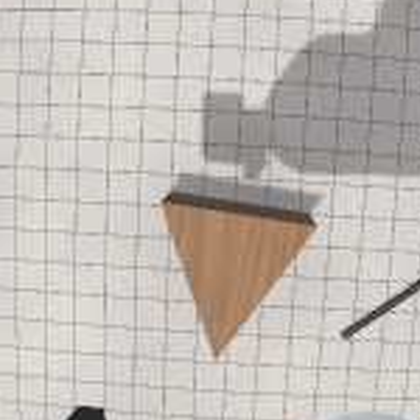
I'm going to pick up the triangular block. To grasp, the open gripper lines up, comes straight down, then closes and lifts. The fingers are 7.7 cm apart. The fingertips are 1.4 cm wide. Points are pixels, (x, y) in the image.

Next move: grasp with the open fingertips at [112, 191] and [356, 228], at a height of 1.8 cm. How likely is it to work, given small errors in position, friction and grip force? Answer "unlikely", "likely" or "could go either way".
likely
